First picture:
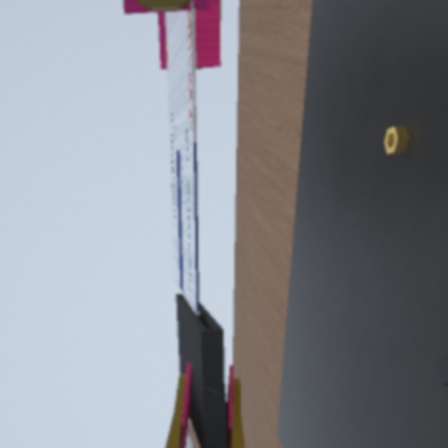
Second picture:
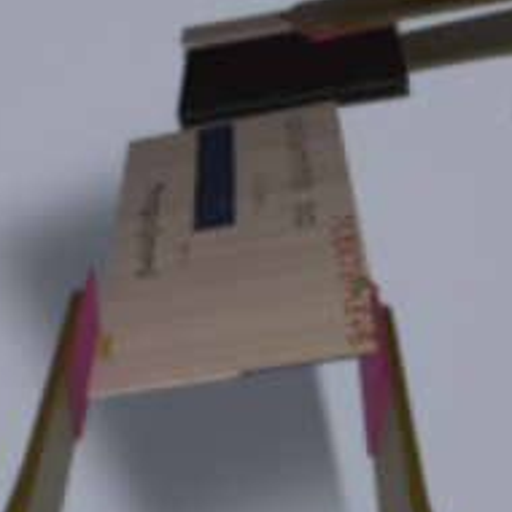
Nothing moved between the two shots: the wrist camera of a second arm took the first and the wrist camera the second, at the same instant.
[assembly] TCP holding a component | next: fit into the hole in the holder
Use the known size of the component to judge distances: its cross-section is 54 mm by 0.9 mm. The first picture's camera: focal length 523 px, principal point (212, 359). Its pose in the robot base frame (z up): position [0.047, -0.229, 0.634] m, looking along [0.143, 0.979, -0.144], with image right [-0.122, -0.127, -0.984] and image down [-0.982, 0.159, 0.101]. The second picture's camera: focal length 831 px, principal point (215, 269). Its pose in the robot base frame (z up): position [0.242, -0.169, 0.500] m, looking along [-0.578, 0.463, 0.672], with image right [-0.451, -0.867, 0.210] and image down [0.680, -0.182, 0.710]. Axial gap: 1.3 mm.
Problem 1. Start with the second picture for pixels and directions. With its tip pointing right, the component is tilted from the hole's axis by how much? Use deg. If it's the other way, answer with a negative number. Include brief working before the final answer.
Tip at (230, 122)
50 mm back along its center line: (231, 246)
If it were straight, that would be at (221, 250)
The difference has a component of 9.5 px right
At about 4.75 px/mm, that's 9.5 / 4.75 = 2.0 mm
Its tail end leans asin(2.0 / 50) = 2° that way, so its tip points left
Final answer: -2

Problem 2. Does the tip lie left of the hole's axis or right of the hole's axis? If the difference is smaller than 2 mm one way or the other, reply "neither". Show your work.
Tip at (230, 122), hole at (291, 105)
Gap along the axis ≈ 1.3 mm
Pushed straight in, it lands at (230, 119)
Its miss has a component of 60.7 px left
Scale that way ≈ 3.93 px/mm
Offset = 60.7 / 3.93 = 15.4 mm
Final answer: Left

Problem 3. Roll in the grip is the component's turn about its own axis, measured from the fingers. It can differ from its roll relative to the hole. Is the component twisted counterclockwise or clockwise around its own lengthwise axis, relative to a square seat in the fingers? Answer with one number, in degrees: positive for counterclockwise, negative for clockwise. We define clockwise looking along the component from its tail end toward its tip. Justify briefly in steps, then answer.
Across its tip, its midline runs from (134, 141) to (330, 102)
Square in the fingers, that would run from (129, 119) to (330, 125)
So it's rolled about 14° counterclockwise
Final answer: +14

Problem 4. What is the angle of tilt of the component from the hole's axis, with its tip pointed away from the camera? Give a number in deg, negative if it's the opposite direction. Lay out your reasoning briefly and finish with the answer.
If it were straight, the component would be seen about 32° from end-on
It's seen about 31° from end-on
Its tail end leans 32 - 31 = 1° toward the camera, so its tip points away from the camera
Final answer: +1

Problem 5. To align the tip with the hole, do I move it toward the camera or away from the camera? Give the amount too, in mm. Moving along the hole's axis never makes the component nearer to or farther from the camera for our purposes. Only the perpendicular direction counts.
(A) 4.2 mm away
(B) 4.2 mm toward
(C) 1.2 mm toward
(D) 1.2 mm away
B

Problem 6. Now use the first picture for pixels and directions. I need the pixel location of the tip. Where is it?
(184, 295)

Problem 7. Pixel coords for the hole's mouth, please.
(195, 308)

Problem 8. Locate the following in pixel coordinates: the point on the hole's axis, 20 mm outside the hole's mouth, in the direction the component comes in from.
(192, 238)

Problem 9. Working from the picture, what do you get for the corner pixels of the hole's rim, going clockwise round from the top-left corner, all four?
(182, 294), (187, 294), (213, 327), (207, 328)

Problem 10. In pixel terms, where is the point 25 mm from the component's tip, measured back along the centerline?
(182, 214)

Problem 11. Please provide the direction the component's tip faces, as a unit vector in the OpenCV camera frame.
[0.01, 0.95, 0.32]

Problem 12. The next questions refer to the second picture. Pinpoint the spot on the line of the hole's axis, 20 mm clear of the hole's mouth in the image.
(293, 150)

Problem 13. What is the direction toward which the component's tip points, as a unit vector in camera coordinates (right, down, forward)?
[0.01, -0.66, 0.75]

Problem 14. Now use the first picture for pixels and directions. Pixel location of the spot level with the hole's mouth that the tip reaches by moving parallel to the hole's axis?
(184, 299)

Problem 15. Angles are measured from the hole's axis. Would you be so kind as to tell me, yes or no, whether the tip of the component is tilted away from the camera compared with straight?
Yes

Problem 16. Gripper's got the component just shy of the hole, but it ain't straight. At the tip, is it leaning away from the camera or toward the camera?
Away

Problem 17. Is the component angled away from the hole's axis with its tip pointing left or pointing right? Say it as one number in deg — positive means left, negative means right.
+1

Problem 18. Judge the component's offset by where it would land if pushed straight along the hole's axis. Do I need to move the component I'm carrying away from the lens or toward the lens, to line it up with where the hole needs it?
I need to move it toward the lens.

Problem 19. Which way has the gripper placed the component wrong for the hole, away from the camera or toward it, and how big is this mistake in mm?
Away from the camera, 15.7 mm.
